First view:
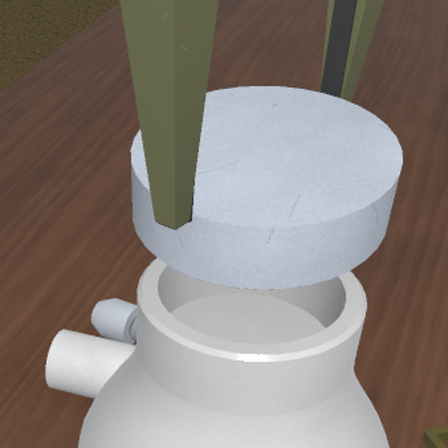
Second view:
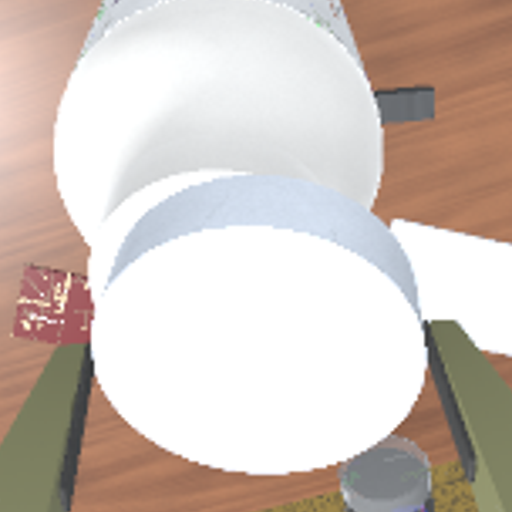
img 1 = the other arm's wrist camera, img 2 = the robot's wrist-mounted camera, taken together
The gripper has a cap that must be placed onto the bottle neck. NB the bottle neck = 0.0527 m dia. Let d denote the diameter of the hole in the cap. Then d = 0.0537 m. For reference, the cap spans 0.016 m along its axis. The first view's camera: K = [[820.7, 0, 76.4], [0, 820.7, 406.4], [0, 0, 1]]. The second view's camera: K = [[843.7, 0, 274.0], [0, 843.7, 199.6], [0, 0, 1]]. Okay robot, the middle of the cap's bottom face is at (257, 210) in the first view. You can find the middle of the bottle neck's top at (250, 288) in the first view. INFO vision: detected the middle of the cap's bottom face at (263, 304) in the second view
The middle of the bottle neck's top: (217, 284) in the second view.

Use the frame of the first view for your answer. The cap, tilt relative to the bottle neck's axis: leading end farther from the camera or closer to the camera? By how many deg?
Farther, 6.1°
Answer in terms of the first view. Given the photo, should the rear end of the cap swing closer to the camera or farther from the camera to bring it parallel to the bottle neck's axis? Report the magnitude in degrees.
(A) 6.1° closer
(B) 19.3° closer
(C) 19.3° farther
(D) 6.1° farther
D
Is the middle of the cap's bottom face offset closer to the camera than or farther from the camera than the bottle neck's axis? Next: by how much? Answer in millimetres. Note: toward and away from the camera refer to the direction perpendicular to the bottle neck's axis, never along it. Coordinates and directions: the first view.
Farther, 10.6 mm
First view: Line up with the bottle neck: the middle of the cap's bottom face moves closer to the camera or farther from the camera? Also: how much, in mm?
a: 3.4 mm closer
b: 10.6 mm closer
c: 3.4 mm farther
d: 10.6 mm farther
b
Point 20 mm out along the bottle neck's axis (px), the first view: (259, 210)
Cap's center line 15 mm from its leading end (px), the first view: (263, 151)
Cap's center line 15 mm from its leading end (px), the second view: (257, 360)
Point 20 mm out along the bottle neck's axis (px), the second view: (216, 349)
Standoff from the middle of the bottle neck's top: 14.3 mm
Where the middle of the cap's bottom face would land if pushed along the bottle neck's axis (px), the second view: (260, 260)
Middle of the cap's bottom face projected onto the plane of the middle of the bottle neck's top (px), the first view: (250, 263)
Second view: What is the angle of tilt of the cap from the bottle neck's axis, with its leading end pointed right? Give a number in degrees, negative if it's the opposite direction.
+5.6
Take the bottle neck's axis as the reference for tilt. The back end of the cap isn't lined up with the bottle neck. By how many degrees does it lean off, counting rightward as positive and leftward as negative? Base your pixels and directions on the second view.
-5.6°
